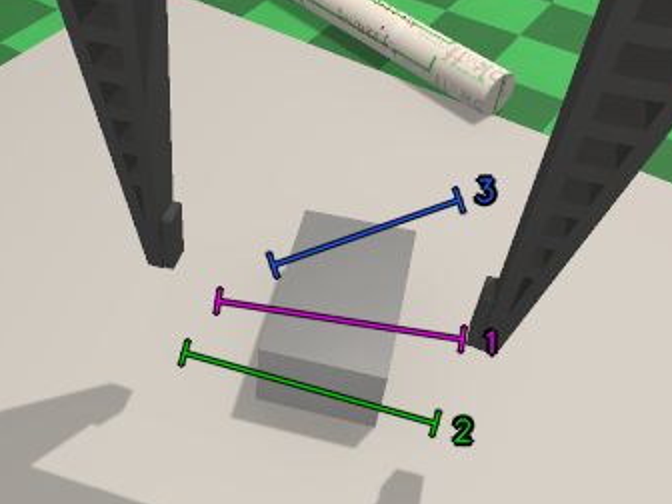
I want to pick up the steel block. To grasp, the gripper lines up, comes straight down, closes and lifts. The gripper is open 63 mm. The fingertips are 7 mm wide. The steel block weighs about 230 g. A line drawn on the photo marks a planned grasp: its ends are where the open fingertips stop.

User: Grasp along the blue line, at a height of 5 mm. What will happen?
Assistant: A finger catches its edge, and pushes it aside.
